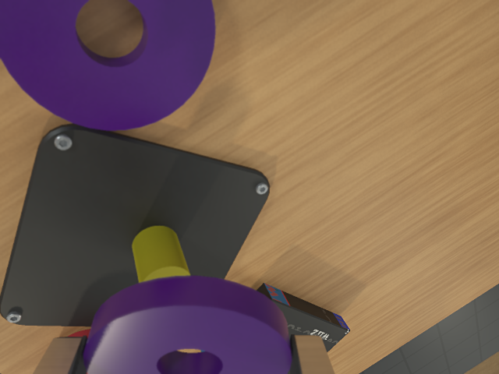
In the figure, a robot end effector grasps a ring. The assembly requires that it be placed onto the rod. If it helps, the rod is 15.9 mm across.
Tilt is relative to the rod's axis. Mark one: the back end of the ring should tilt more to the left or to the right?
right
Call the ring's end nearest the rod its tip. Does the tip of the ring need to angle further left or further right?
Further left
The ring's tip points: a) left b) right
b
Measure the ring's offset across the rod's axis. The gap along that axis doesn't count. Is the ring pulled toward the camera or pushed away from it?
pulled
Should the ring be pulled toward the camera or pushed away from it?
pushed
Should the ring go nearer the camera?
No
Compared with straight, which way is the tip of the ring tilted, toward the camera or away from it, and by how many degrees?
Toward the camera, 3°
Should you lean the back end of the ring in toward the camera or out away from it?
toward
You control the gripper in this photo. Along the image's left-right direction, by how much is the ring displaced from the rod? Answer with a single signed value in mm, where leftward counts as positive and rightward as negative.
-3.0 mm
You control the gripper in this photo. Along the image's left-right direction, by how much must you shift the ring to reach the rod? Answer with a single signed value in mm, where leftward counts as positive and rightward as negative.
+3.0 mm
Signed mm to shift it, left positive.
3.0 mm
